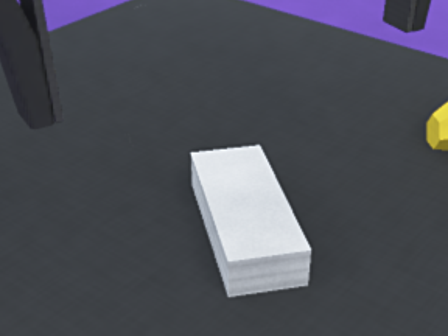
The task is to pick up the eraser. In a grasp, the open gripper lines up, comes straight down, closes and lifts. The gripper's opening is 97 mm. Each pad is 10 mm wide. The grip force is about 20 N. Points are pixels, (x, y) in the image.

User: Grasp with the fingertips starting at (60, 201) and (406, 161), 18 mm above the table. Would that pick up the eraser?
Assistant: No
